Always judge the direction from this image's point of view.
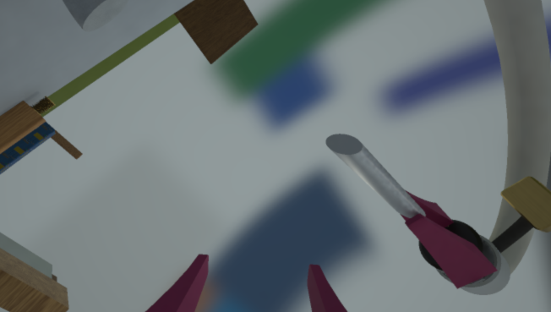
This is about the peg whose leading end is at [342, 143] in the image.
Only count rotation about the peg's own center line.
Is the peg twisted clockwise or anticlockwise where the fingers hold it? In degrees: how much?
anticlockwise, 25°

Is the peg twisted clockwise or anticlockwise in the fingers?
anticlockwise
